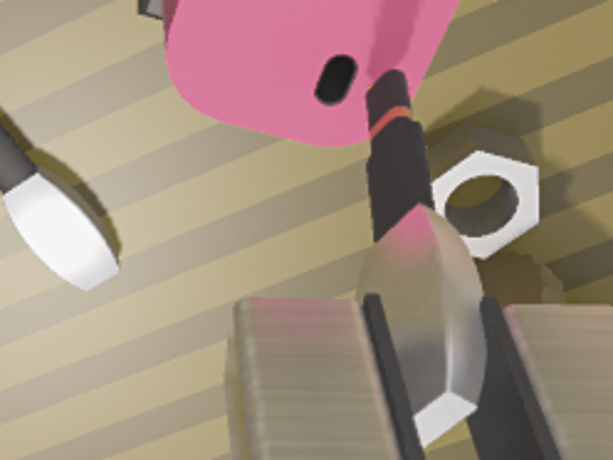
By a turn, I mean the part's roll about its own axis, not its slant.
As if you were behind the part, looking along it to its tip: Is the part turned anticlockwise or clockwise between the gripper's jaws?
clockwise
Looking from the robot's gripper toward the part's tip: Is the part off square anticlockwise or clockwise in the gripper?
clockwise
